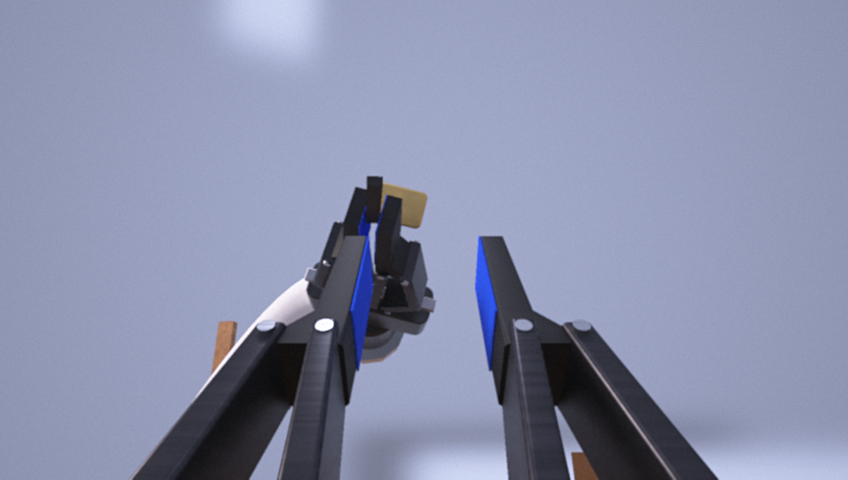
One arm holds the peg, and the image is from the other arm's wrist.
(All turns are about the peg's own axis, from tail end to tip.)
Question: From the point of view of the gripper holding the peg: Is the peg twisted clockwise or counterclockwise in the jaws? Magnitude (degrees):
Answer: 14° clockwise
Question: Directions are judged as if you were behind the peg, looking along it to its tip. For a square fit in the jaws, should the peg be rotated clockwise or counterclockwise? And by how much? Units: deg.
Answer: 14° counterclockwise
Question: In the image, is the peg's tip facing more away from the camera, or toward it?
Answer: toward
